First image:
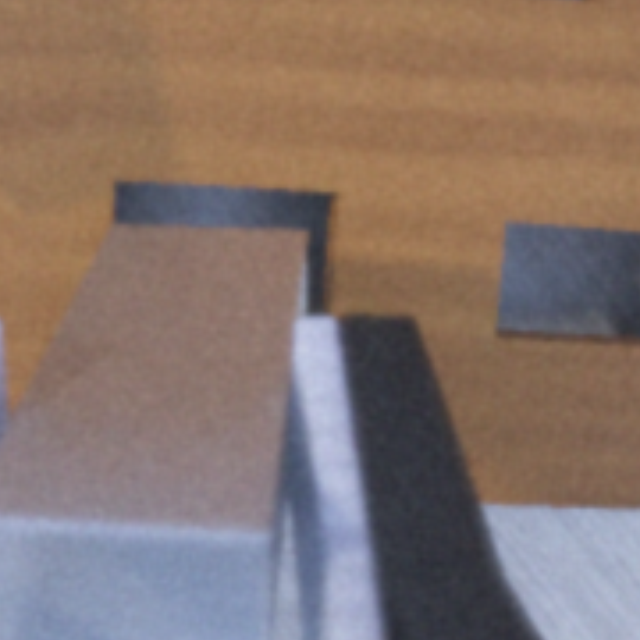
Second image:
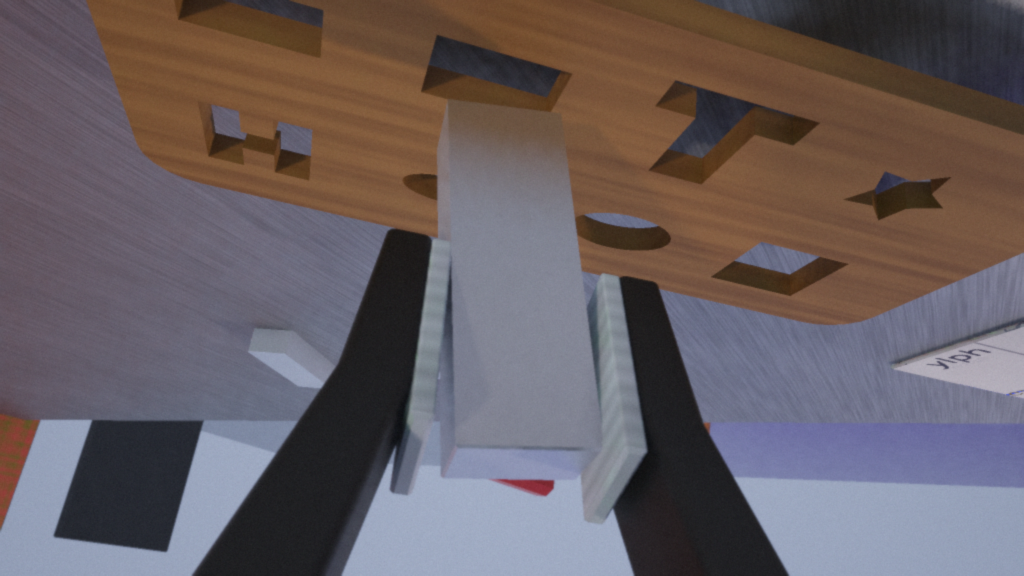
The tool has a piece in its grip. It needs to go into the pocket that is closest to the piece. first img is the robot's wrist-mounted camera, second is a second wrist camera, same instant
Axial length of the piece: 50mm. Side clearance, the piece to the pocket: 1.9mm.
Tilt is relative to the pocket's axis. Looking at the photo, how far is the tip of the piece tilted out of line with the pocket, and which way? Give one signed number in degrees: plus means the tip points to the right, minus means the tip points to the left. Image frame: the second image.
-9°

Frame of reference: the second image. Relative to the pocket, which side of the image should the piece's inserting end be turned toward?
Right

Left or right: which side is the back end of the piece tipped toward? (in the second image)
Right

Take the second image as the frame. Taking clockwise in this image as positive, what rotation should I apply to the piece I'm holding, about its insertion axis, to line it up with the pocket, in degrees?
+3°

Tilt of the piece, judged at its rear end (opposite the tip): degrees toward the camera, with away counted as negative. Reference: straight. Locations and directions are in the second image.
11°

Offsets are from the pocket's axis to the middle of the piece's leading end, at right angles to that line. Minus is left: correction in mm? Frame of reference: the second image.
-2 mm

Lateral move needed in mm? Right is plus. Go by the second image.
-2 mm

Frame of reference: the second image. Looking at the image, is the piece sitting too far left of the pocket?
No
